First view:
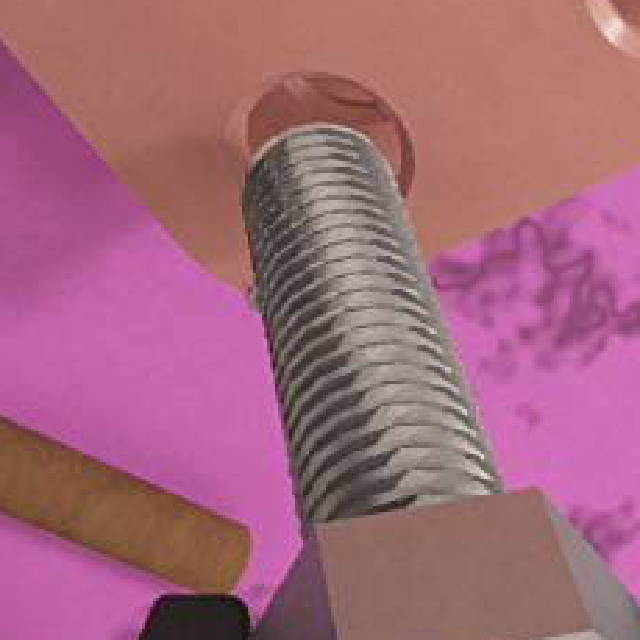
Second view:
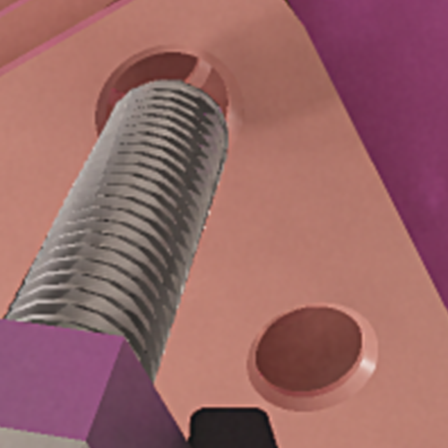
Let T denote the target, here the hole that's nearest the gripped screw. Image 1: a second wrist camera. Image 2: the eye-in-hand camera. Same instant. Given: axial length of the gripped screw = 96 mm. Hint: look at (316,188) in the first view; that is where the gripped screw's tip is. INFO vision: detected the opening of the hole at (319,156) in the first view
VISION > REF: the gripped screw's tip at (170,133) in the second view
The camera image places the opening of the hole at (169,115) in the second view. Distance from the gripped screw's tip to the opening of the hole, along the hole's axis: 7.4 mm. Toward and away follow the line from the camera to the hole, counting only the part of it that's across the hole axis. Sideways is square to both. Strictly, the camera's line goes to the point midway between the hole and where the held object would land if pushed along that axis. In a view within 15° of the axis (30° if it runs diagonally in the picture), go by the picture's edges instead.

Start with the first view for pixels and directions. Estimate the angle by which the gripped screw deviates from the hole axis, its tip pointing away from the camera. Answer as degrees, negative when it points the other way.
8
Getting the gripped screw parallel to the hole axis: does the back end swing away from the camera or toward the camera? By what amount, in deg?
away, 8°
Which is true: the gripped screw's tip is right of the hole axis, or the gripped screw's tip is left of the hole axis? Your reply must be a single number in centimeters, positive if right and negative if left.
0.08
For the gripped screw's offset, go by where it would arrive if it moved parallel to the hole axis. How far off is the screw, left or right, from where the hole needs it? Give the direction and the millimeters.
0.8 mm right
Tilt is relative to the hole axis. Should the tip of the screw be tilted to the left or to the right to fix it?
The tip should be tilted to the right.
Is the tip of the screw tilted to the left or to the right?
The tip is tilted to the left.
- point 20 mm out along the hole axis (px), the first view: (291,243)
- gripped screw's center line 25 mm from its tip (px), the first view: (345,296)
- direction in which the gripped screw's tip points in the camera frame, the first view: [-0.25, -0.59, 0.77]
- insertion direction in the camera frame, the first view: [0.06, -0.63, 0.77]
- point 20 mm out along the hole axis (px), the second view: (186,167)
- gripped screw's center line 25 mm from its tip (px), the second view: (139,207)
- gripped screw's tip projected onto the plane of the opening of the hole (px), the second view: (164,115)
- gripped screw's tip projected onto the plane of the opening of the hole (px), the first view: (326,157)
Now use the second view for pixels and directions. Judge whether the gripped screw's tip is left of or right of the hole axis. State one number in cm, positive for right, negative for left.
-0.08
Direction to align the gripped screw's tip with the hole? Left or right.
right
